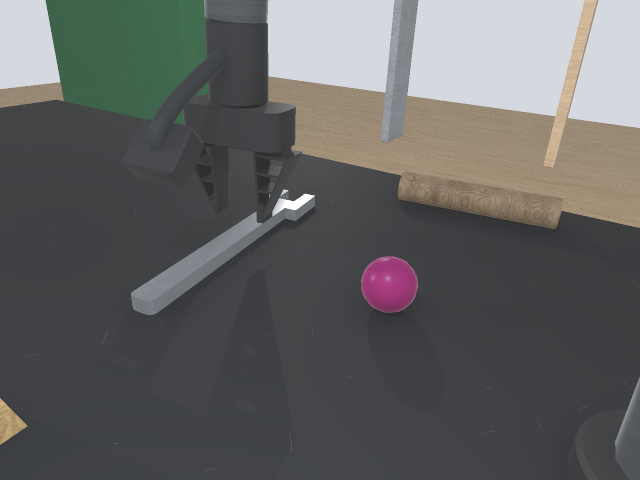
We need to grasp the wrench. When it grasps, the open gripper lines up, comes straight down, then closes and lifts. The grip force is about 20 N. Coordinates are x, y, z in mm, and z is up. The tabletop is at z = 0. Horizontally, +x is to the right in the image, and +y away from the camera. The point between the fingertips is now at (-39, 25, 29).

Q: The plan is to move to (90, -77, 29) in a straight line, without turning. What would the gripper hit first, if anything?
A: The ball
